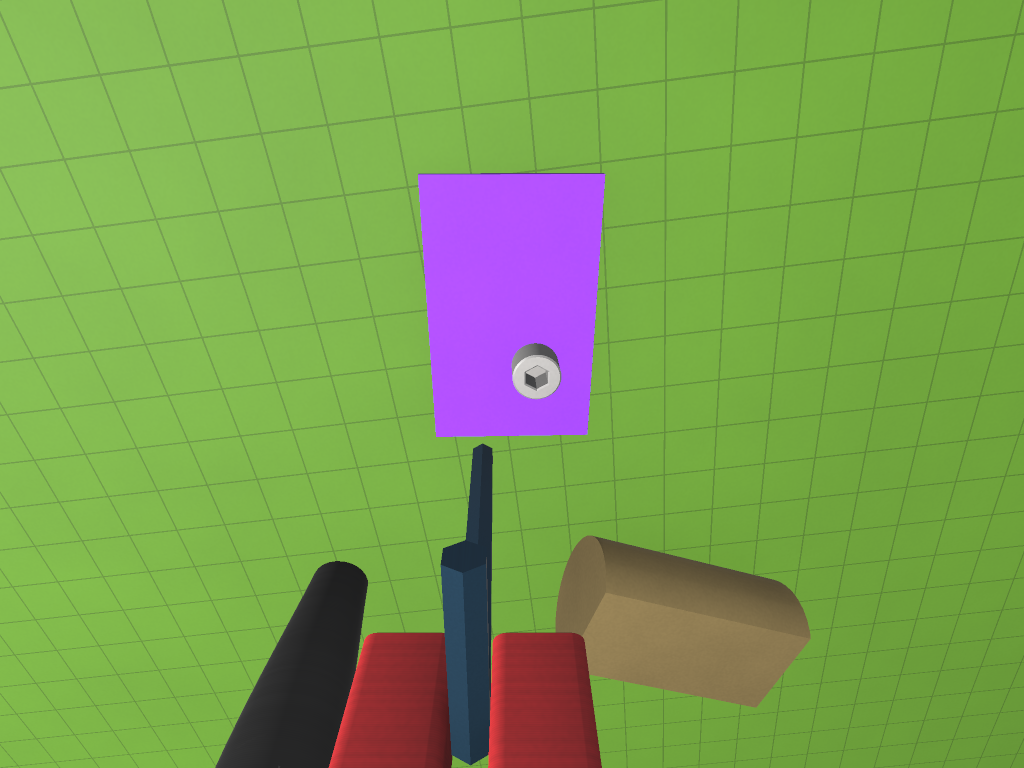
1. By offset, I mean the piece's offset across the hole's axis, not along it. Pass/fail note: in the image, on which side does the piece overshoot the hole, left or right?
Left
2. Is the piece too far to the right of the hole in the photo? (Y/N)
N
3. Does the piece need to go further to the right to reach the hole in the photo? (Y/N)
Y
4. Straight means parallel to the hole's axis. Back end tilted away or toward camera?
toward
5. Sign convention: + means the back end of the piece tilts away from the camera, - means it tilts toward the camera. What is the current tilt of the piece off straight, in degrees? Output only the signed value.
-6
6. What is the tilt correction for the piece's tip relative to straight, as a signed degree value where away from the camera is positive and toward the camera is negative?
-6°
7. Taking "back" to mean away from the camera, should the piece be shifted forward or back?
forward
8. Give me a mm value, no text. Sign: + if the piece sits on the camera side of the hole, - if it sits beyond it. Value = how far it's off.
-19
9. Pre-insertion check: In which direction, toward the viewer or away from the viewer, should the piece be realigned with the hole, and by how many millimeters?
Toward the viewer, 19 mm
